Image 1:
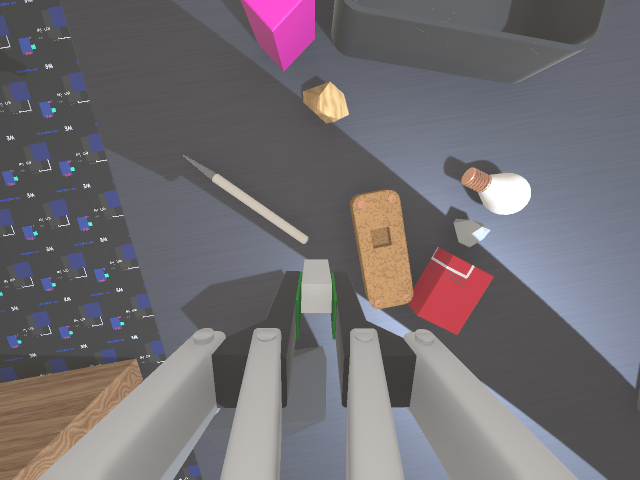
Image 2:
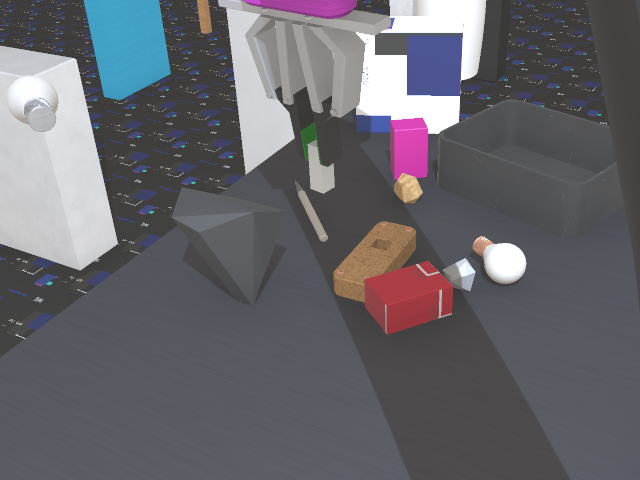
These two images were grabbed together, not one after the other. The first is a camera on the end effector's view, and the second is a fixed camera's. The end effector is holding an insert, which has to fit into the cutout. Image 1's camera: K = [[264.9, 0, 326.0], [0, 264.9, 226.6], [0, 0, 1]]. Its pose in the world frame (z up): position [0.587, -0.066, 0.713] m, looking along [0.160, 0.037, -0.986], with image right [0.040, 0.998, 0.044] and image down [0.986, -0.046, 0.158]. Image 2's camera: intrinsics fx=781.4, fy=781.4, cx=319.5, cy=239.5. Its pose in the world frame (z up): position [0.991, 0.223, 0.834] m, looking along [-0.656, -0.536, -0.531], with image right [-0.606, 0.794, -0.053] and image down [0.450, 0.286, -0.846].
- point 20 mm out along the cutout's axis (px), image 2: [381, 218]

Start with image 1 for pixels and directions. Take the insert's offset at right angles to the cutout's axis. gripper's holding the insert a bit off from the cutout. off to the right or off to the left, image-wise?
to the left

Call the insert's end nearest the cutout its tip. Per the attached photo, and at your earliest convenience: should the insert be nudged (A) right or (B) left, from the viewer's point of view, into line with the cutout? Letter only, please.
A

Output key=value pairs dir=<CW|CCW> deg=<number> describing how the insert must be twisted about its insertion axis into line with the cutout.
dir=CCW deg=12

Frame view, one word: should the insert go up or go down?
up

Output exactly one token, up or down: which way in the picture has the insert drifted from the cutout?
down
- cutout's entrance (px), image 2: [381, 243]
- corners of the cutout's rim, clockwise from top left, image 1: [370, 230], [389, 227], [392, 245], [373, 248]
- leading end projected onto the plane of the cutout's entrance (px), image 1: [315, 253]
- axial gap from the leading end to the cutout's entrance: 34.4 mm
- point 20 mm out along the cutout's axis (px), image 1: [390, 245]
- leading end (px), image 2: [322, 187]
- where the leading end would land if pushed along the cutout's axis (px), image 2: [325, 231]
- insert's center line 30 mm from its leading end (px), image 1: [316, 295]
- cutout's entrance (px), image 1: [381, 237]
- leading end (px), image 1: [316, 270]
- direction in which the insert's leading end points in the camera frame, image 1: [-0.04, -0.16, 0.99]
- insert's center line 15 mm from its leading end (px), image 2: [321, 167]

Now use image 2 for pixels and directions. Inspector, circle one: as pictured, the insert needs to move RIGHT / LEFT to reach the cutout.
Right

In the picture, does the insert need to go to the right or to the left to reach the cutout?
It needs to go to the right.
